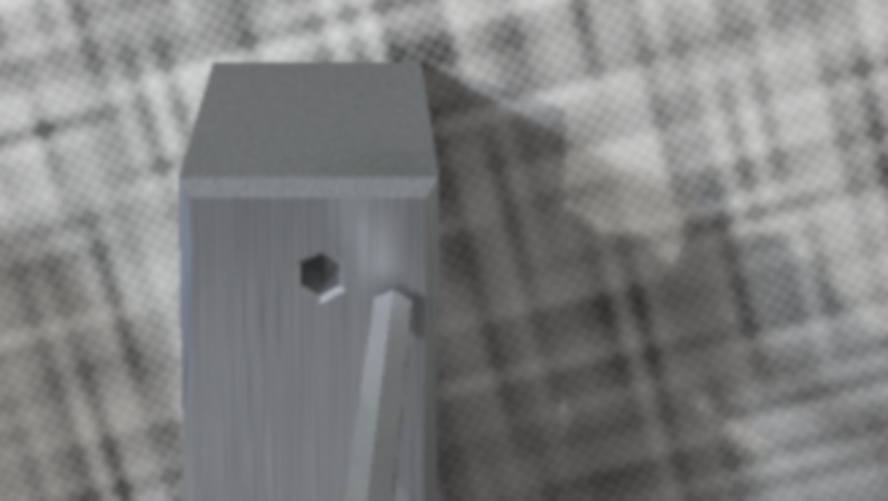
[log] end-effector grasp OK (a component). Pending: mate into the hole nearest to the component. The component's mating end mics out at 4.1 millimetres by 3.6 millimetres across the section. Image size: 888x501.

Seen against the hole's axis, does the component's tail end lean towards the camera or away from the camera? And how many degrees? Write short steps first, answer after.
Tip at (392, 307)
20 mm back along its center line: (374, 458)
If it were straight, that would be at (401, 437)
The difference has a component of 22.6 px away from the camera
At about 11.39 px/mm, that's 22.6 / 11.39 = 2.0 mm
Its tail end leans asin(2.0 / 20) = 6° that way, so its tip points towards the camera
Final answer: 6° away

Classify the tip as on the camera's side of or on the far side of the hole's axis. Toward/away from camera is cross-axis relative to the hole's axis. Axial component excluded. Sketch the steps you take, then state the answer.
Tip at (392, 307), hole at (320, 276)
Gap along the axis ≈ 1.3 mm
Pushed straight in, it lands at (392, 300)
Its miss has a component of 24.1 px away from the camera
Scale that way ≈ 9.69 px/mm
Offset = 24.1 / 9.69 = 2.5 mm
Final answer: far side

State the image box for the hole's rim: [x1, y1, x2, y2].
[300, 256, 340, 297]

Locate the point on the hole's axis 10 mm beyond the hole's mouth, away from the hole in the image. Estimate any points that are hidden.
(318, 333)
